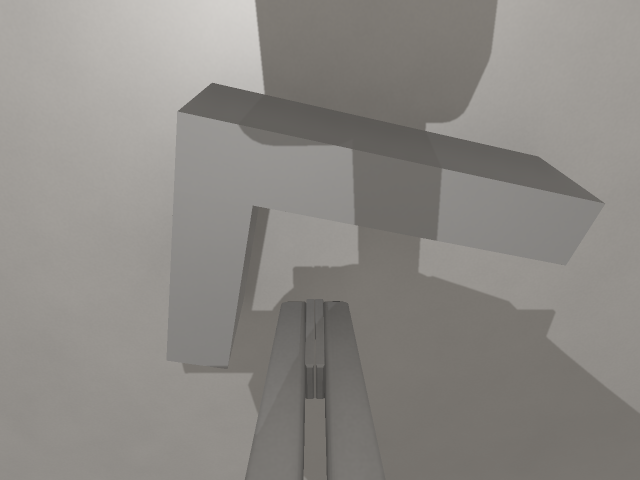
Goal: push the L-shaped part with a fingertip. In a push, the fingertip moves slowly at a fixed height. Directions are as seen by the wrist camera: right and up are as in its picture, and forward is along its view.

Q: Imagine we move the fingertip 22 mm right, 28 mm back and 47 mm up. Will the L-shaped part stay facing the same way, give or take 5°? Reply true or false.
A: false

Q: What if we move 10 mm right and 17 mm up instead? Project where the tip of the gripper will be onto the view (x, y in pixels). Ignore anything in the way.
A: (353, 252)

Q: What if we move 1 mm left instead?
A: (312, 314)
